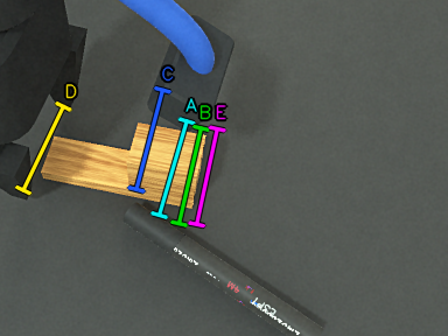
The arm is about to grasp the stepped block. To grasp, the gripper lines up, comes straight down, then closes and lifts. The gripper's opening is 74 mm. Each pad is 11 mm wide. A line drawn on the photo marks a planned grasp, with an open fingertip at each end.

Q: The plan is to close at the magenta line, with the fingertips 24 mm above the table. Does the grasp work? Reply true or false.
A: true
